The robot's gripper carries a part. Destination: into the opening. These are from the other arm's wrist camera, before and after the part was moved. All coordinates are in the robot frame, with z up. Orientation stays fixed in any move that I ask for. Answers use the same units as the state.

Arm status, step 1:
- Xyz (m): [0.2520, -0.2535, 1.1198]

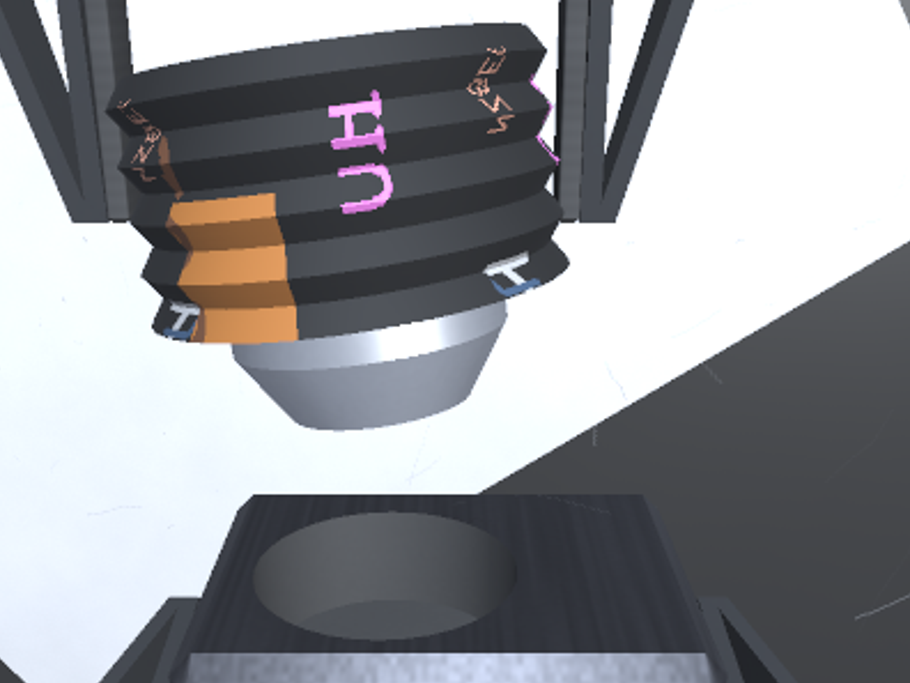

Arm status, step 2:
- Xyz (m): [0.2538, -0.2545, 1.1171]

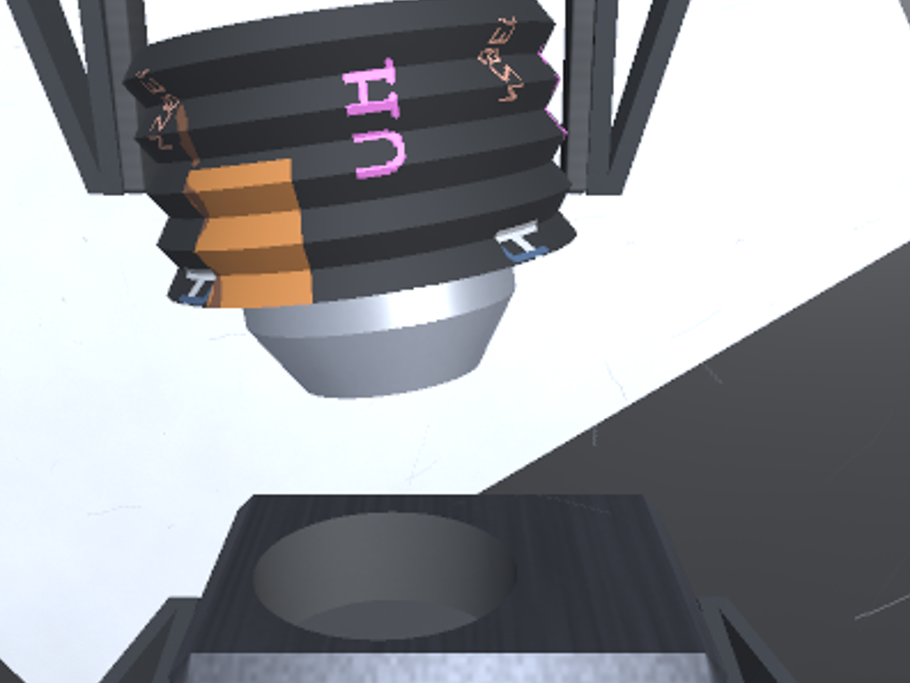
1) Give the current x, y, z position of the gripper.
[0.2538, -0.2545, 1.1171]

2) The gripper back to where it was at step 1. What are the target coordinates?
[0.2520, -0.2535, 1.1198]

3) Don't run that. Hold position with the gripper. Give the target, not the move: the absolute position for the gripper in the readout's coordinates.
[0.2538, -0.2545, 1.1171]
